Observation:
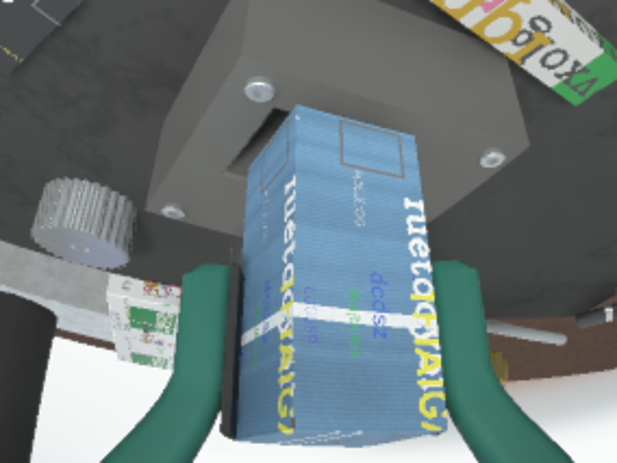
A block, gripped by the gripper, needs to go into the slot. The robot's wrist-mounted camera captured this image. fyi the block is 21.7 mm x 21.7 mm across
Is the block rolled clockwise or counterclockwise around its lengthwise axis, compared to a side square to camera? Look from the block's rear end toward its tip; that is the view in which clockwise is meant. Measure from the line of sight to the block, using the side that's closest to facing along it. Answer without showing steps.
Clockwise

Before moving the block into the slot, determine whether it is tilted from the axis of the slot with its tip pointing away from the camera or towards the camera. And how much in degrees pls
Towards, 0.4 deg

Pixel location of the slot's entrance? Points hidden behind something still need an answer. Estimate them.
[308, 162]

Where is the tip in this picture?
[328, 153]

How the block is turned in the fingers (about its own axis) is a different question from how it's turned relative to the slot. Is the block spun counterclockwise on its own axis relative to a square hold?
No

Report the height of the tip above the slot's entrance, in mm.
4 mm

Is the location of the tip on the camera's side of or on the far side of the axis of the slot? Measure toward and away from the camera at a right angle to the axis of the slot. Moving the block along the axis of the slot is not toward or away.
Camera's side

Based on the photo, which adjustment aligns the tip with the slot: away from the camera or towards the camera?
Away

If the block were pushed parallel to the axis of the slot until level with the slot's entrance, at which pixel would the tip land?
[328, 136]

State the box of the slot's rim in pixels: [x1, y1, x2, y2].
[225, 110, 399, 203]

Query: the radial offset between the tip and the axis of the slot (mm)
10 mm
